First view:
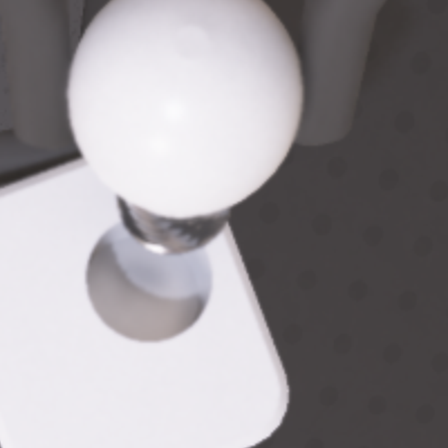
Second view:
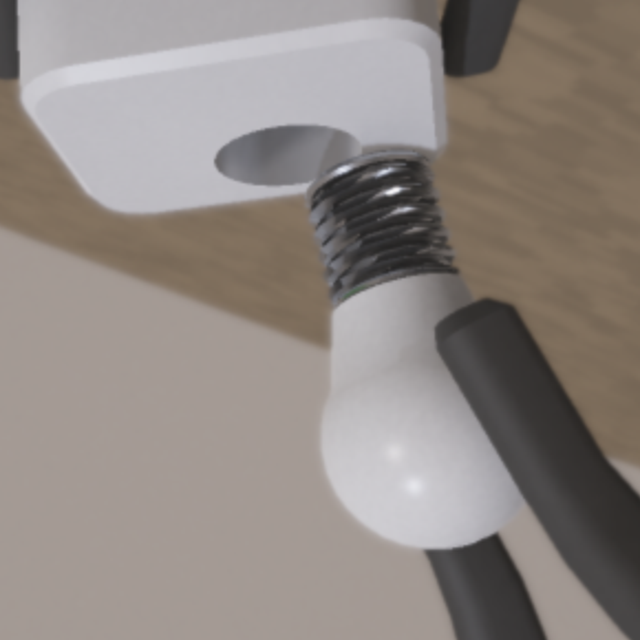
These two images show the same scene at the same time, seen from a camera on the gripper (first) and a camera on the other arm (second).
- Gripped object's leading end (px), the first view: (173, 199)
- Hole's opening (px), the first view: (149, 278)
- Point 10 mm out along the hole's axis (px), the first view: (156, 265)
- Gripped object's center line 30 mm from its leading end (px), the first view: (185, 90)
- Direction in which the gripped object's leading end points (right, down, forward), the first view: [-0.01, 0.13, 0.99]
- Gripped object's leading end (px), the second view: (366, 178)
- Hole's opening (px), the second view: (287, 156)
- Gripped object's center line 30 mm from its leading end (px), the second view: (436, 449)
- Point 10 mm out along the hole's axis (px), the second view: (294, 249)
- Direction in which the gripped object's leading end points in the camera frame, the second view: [-0.20, -0.95, 0.24]
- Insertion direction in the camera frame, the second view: [-0.05, -0.98, 0.20]
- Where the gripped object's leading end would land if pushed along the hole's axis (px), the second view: (365, 168)
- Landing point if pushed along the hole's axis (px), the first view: (172, 201)
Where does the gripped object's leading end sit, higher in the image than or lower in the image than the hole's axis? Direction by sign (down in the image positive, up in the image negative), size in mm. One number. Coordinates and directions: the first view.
-9
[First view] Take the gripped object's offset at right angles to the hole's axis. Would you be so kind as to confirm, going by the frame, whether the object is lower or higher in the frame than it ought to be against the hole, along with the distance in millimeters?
Higher, 9 mm
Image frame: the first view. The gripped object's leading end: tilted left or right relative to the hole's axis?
Right
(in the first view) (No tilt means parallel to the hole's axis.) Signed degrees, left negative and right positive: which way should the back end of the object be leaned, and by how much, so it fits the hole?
+4°
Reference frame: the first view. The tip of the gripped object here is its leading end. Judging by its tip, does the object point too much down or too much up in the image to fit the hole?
down
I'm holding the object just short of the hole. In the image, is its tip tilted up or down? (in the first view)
Down
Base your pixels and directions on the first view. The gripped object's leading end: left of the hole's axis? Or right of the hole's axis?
Right
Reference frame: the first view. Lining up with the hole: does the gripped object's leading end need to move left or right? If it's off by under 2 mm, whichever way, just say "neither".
Left
